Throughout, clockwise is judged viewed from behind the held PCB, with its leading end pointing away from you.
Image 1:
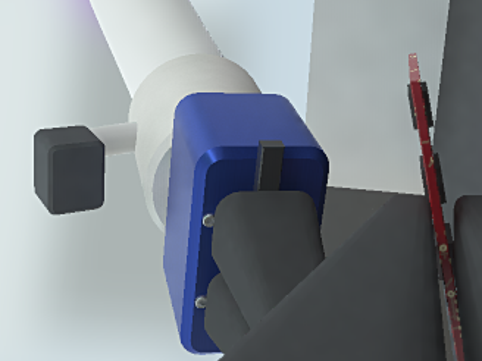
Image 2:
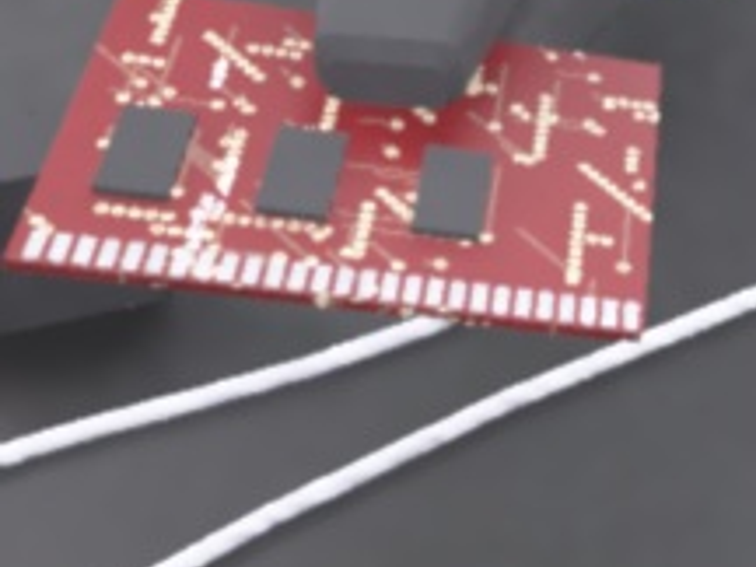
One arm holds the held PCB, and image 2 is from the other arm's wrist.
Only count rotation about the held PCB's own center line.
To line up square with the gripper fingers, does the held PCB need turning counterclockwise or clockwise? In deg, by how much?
Clockwise, 10°
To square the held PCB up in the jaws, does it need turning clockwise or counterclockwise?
Clockwise
